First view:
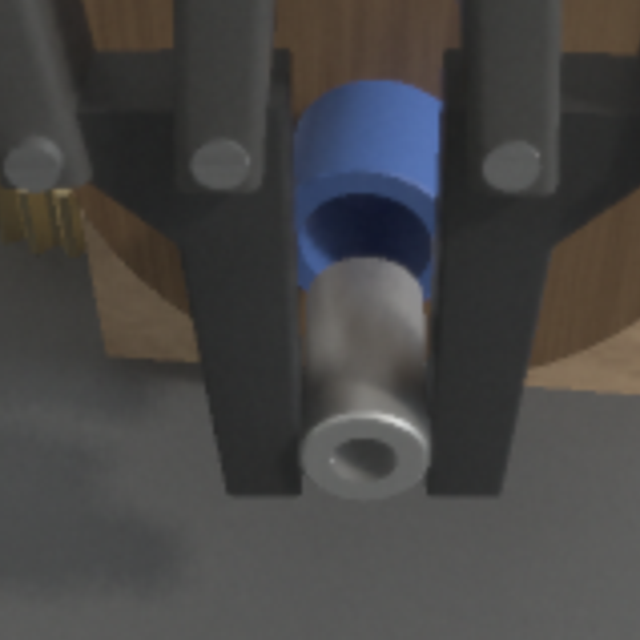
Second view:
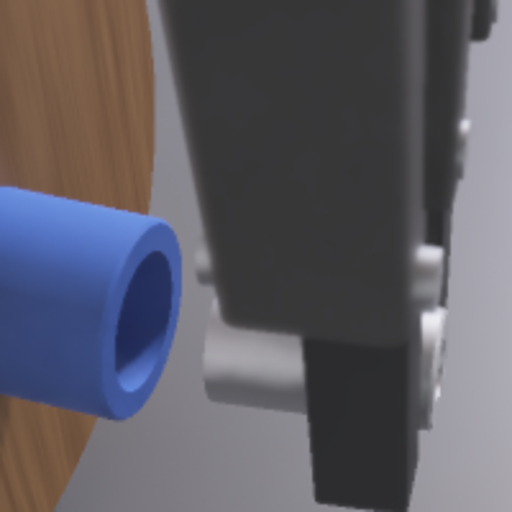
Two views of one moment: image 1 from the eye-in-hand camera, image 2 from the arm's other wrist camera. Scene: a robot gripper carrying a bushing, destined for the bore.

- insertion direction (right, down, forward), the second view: [-0.97, -0.21, 0.14]
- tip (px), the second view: (220, 341)
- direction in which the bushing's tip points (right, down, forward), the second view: [-0.99, -0.13, 0.10]
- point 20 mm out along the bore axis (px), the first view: (346, 371)
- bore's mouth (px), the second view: (144, 321)
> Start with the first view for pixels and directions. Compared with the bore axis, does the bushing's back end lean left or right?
right
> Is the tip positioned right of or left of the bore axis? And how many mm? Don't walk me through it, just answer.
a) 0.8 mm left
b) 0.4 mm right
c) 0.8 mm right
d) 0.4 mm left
c
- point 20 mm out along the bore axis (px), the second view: (328, 361)
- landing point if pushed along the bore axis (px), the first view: (372, 254)
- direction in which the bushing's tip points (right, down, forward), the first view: [-0.01, -0.73, 0.68]
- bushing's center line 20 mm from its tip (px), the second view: (409, 366)
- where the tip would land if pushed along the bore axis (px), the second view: (148, 325)
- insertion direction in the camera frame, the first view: [0.09, -0.75, 0.66]
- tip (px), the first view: (364, 302)
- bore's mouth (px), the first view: (366, 245)
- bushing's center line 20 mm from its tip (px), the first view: (364, 435)
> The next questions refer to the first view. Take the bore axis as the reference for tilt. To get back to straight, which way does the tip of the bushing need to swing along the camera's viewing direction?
Toward the camera
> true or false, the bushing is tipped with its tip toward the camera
false
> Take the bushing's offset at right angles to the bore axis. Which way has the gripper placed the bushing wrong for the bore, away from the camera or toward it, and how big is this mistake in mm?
Away from the camera, 1.2 mm.
